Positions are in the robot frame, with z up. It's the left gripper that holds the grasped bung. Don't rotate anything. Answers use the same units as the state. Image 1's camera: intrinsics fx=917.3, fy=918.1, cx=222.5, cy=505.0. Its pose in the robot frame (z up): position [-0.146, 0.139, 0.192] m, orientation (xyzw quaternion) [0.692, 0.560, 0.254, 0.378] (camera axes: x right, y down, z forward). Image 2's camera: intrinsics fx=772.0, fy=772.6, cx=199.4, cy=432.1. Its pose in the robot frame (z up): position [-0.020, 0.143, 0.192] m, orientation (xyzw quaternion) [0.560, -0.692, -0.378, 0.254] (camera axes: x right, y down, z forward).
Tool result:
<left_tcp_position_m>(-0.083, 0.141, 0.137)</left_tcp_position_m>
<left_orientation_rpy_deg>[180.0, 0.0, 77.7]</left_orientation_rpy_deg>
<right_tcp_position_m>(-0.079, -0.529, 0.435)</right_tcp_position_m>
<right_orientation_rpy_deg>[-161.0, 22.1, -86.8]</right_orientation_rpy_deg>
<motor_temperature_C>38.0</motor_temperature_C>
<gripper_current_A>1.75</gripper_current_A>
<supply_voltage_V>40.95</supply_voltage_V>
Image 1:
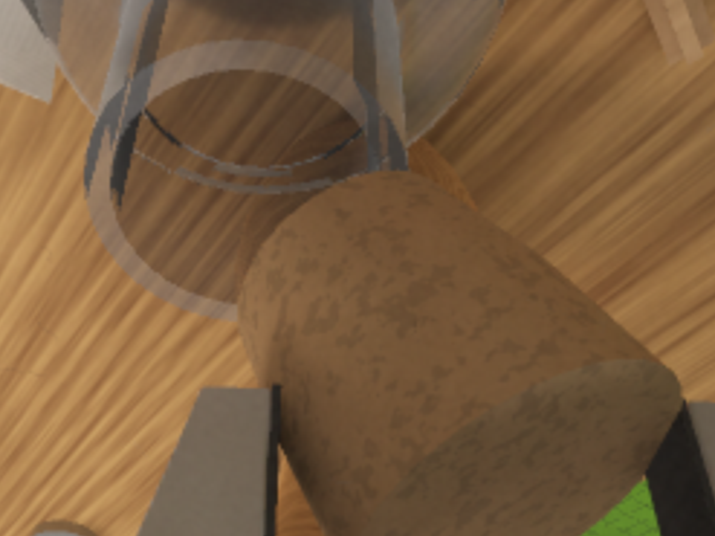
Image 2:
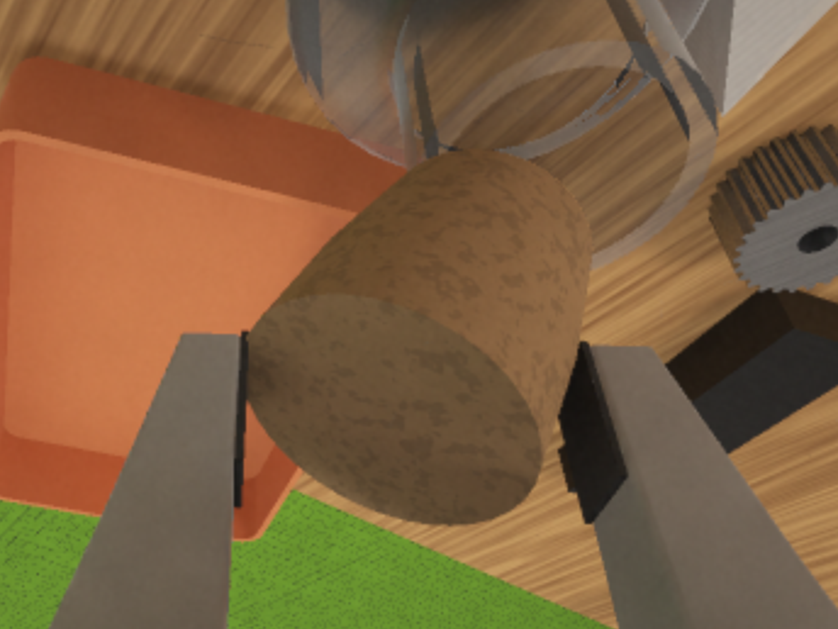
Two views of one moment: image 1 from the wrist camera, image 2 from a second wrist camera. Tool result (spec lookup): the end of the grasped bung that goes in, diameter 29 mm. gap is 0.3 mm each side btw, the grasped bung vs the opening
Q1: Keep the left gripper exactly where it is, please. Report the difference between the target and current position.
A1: (0.000, 0.000, 0.000)
